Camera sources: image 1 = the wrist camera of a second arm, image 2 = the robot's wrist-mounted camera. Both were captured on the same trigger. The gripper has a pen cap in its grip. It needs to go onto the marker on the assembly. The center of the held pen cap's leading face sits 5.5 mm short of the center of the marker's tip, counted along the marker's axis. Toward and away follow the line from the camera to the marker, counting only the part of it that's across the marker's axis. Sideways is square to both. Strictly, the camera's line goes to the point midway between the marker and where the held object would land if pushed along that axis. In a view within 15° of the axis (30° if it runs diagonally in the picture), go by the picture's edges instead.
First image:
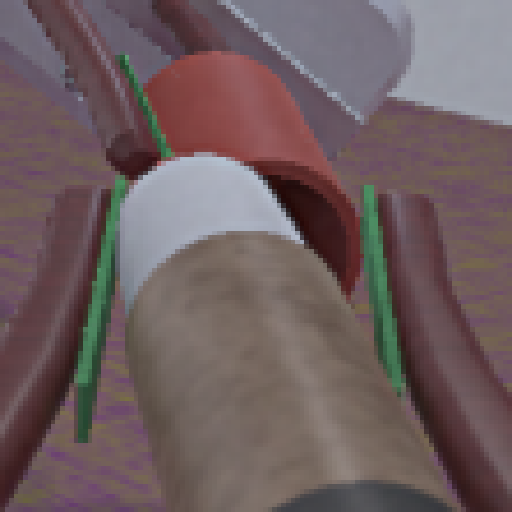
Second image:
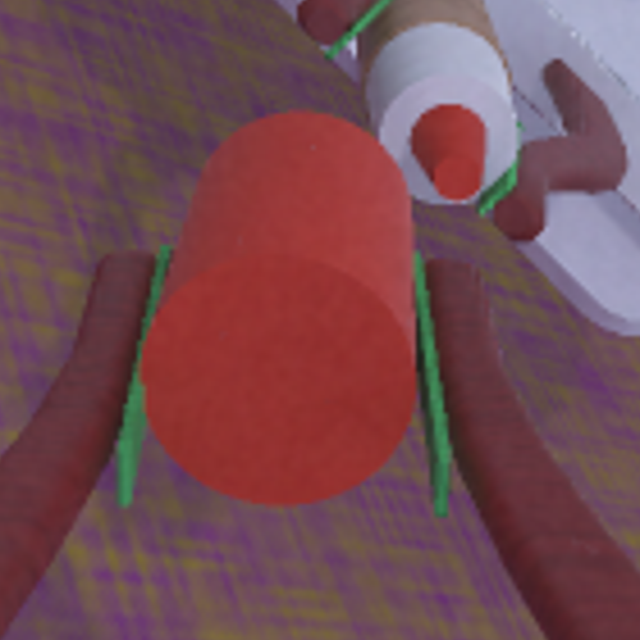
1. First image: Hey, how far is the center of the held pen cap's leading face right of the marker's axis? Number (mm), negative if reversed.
4.5

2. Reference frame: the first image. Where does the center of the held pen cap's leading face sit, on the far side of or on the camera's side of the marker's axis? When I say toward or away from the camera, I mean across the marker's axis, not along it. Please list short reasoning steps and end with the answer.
The first image: leading end at [262, 258], marker at [175, 179]
The second image: leading end at [302, 214], marker at [458, 178]
Let g be the gap along the axis, d the offset away from the first image's camera, and s the offset to the right in the first image
s ≈ 4.5 mm
In the first image it looks -10.1 mm out along the axis: 0.44 g - 0.9 d + 0.03 s = -10.1
In the second image it looks -14.6 mm across the axis (right is positive): -0.99 d - 0.17 s = -14.6
Solving: g = 5.3 mm, d = 14.0 mm
=> far side
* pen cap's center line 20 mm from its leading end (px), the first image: [230, 179]
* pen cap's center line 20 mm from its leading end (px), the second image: [288, 305]
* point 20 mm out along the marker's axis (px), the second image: [478, 262]
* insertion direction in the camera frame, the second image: [0.00, -0.26, 0.96]
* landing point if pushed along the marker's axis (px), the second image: [302, 193]
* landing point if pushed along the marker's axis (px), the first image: [274, 284]
